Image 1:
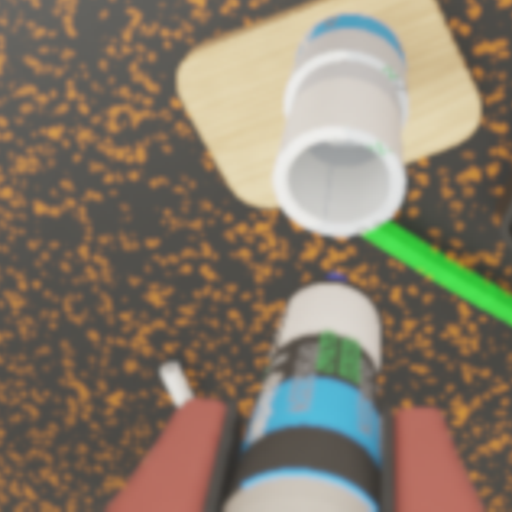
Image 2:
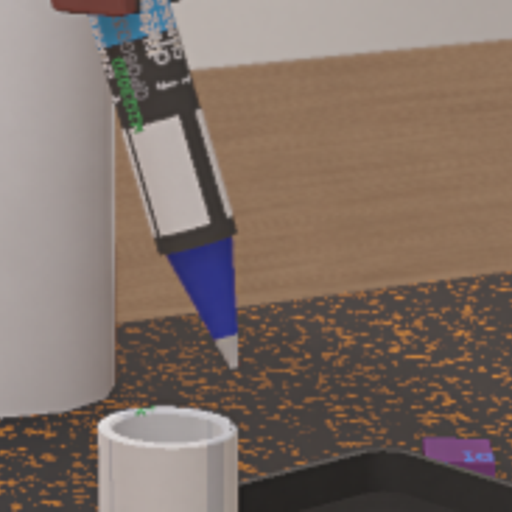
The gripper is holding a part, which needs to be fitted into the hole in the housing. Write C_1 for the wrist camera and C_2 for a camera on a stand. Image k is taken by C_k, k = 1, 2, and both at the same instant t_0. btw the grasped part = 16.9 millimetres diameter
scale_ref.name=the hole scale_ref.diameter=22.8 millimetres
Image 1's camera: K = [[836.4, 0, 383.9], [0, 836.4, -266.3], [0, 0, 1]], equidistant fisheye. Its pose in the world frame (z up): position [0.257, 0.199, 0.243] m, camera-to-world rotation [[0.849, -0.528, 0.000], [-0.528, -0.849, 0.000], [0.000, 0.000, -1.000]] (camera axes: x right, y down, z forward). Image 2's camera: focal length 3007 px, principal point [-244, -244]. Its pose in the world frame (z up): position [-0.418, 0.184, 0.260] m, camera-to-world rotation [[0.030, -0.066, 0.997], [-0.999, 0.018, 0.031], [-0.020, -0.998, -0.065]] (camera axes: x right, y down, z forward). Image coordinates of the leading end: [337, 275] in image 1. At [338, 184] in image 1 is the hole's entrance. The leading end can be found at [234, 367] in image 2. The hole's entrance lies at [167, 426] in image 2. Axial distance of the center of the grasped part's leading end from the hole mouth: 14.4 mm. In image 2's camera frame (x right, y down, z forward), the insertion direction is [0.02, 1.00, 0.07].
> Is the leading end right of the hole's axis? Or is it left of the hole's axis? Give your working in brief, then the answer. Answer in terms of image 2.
Leading end at [234, 367], hole at [167, 426]
Gap along the axis ≈ 14.4 mm
Pushed straight in, it lands at [235, 436]
Its miss has a component of 67.7 px right
Scale that way ≈ 4.92 px/mm
Offset = 67.7 / 4.92 = 13.8 mm
Final answer: Right
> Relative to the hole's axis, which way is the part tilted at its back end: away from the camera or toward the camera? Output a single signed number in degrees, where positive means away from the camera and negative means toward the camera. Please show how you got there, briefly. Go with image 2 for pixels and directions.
If it were straight, the part would be seen about 75° from end-on
It's seen about 83° from end-on
Its back end leans 83 - 75 = 8° away from the camera, so its leading end points toward the camera
Final answer: 8
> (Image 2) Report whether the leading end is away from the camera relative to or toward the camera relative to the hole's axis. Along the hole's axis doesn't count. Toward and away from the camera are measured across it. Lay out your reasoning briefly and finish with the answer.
Image 2: leading end at [234, 367], hole at [167, 426]
Image 1: leading end at [337, 275], hole at [338, 184]
Let g be the gap along the axis, d the offset away from image 2's camera, and s the offset to the right in image 2
s ≈ 13.8 mm
In image 2 it looks 12.0 mm out along the axis: 0.96 g + 0.28 d = 12.0
In image 1 it looks 1.6 mm across the axis (right is positive): 0.86 d + 0.52 s = 1.6
Solving: g = 14.4 mm, d = -6.5 mm
Final answer: Toward
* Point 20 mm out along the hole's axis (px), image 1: [333, 233]
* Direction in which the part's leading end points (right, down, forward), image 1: [-0.01, 0.31, 0.95]
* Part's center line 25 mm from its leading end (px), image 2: [199, 247]
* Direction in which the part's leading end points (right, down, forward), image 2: [0.27, 0.96, -0.12]
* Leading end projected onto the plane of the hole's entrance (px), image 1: [340, 239]
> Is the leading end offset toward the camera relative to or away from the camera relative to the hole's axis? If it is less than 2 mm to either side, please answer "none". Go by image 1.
Away
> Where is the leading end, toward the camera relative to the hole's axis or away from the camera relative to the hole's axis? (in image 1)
Away
